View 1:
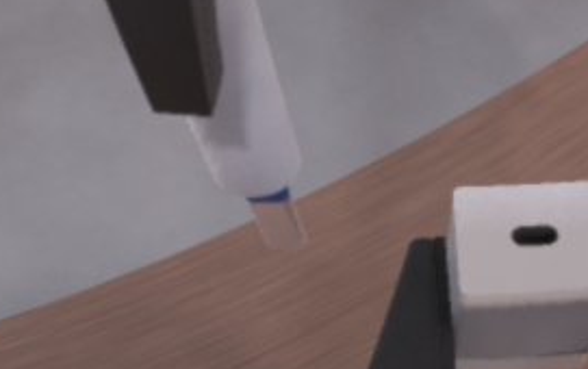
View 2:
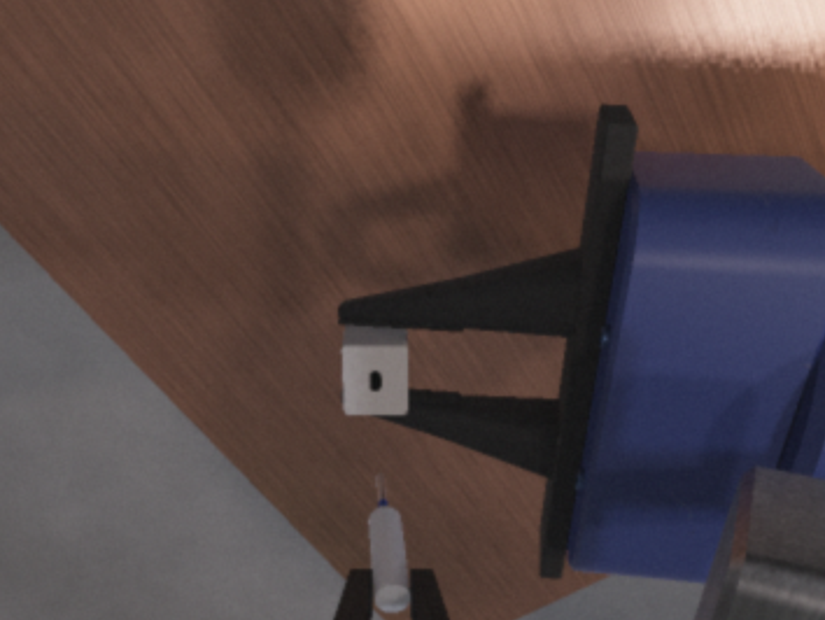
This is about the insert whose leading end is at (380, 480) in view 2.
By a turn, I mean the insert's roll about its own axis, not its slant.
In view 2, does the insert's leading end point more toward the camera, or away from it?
away
